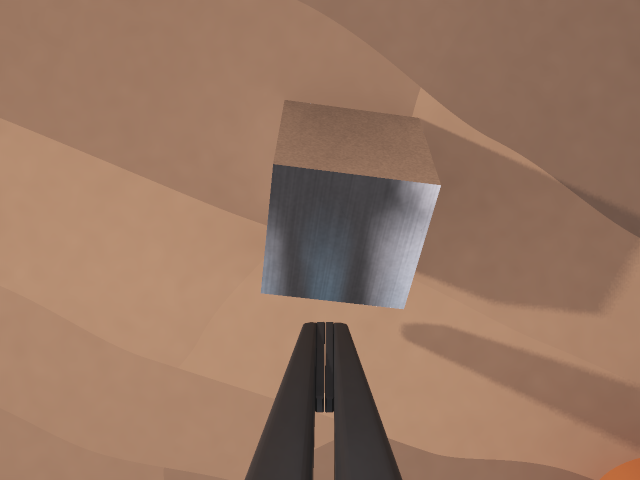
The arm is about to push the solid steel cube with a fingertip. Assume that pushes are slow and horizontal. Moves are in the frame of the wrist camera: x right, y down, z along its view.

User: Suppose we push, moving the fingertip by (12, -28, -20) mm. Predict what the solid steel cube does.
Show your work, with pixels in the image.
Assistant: The push goes from (325, 328) to (374, 233).
In the image, it goes mostly up.
The center of mass is at (342, 202).
The push's line passes right of the center of mass.
Pushing up, right of the center of mass, turns it counterclockwise.
Answer: It slides, and turns counterclockwise by about 15° (seen from above).
